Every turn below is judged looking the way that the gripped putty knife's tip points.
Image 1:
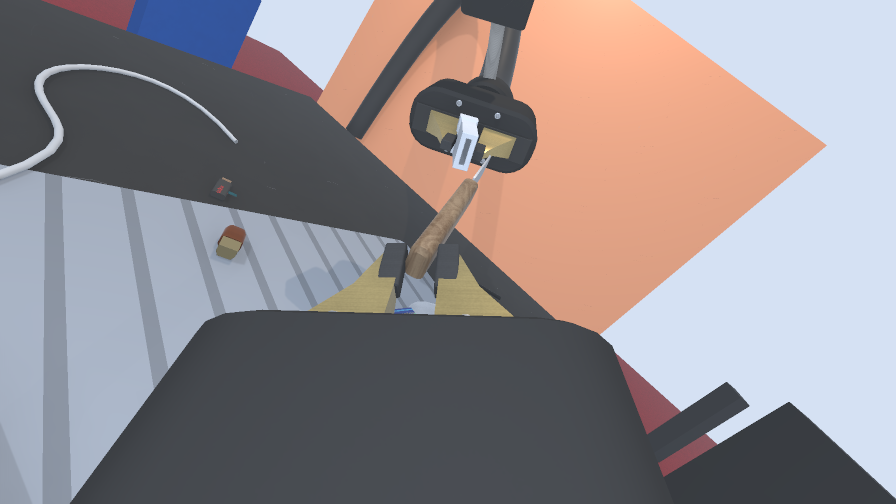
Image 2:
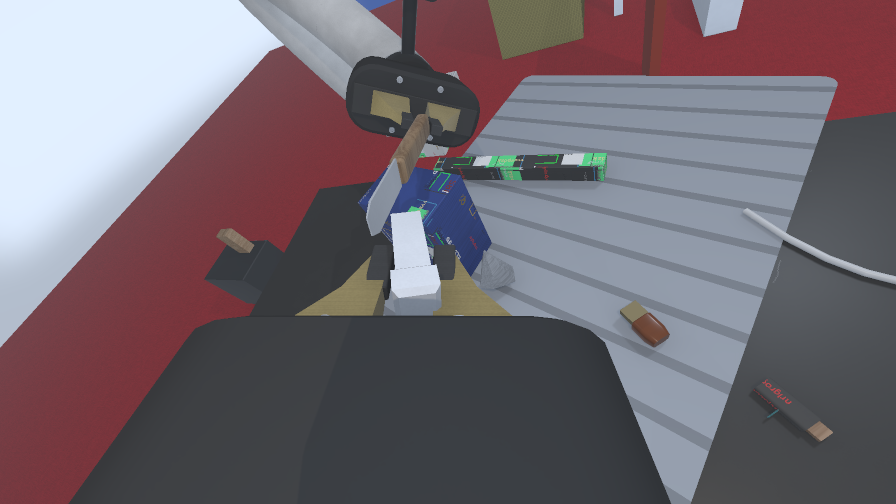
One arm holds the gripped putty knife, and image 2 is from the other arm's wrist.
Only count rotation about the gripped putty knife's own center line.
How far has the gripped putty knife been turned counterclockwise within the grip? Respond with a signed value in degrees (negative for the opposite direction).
-22
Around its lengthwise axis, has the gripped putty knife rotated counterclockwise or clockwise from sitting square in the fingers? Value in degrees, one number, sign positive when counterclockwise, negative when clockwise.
-22
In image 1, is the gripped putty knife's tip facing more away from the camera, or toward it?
away
